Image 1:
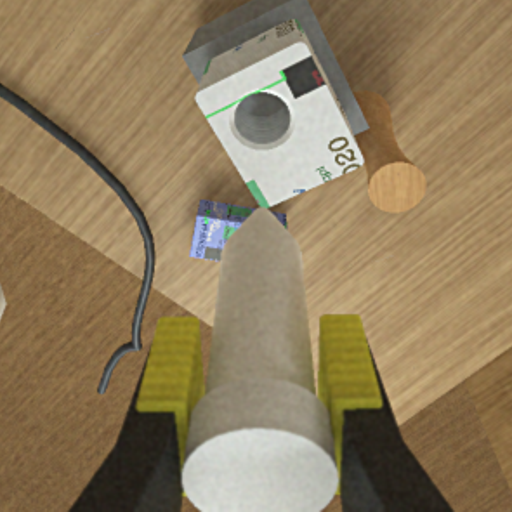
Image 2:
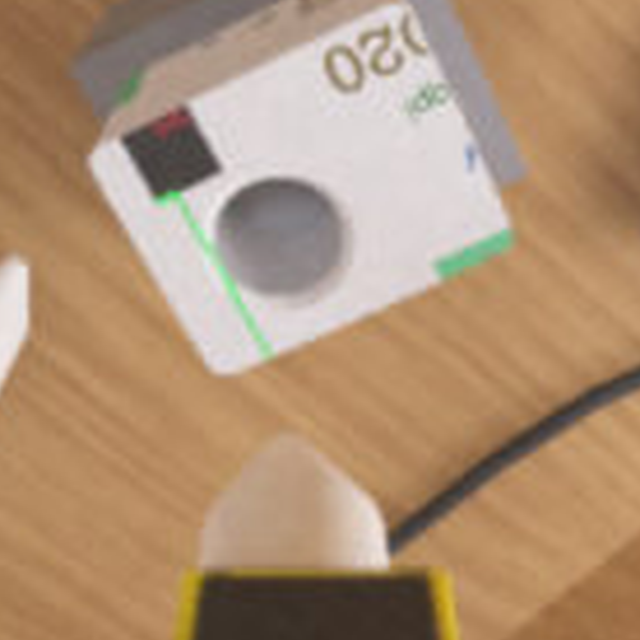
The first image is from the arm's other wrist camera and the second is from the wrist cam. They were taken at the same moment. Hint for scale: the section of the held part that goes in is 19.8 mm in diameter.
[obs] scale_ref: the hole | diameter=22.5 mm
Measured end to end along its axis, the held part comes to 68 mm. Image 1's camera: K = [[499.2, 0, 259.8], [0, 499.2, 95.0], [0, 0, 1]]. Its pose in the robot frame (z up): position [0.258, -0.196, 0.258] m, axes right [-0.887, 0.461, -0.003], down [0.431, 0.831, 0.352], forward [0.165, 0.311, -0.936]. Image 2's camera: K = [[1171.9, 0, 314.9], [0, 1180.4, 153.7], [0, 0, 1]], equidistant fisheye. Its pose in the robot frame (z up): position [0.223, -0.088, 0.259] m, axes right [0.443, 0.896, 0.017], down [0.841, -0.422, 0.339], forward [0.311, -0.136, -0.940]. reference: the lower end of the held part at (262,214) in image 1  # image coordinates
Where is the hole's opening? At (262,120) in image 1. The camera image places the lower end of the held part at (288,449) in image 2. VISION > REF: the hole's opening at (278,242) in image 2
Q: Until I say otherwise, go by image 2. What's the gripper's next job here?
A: Move the held part 2.1 mm left. Then slide it straight in.
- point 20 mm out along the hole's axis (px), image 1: (262,142)
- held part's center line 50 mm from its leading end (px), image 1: (260,375)
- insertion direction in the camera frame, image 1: [0.00, -0.35, 0.94]
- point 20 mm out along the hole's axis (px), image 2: (276,296)
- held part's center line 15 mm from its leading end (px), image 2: (291,524)
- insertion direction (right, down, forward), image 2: [-0.02, -0.34, 0.94]
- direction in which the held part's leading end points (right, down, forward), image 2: [-0.04, -0.34, 0.94]
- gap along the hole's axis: 61.1 mm
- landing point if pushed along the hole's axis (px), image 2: (290,243)
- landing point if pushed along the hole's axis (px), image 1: (262,125)
